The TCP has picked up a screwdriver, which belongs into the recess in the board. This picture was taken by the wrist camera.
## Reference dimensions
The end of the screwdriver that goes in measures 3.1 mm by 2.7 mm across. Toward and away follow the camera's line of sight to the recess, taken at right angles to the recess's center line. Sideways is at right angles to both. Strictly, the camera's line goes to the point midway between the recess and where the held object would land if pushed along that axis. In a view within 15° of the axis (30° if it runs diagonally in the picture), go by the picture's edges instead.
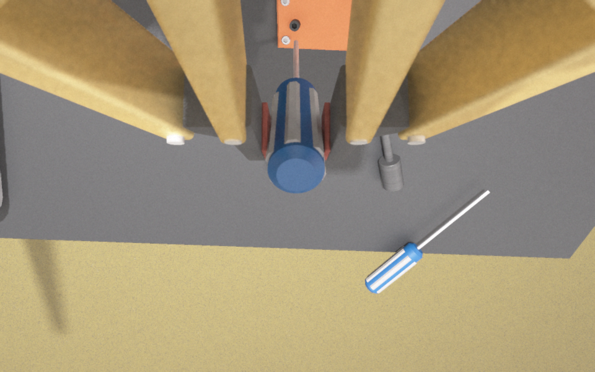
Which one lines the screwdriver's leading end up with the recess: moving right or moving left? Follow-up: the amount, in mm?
6 mm left

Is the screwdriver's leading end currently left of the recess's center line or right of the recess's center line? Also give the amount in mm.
6 mm right

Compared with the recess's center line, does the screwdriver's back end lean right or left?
Right

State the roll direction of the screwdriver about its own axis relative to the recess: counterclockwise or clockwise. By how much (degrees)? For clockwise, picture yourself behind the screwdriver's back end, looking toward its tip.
Unclear from this view: probably between 34 degrees clockwise and 13 degrees counterclockwise. I'd look again from closer, or from another side.

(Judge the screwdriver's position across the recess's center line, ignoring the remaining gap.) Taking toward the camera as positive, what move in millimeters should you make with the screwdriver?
5 mm

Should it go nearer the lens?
Yes
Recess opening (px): [294, 26]
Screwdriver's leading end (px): [296, 42]
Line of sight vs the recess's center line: 16 degrees
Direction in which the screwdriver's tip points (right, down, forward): [0.00, -0.57, 0.82]
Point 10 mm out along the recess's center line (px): [291, 30]
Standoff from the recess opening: 8 mm
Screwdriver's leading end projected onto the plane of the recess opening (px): [297, 38]
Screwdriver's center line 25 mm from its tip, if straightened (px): [289, 54]
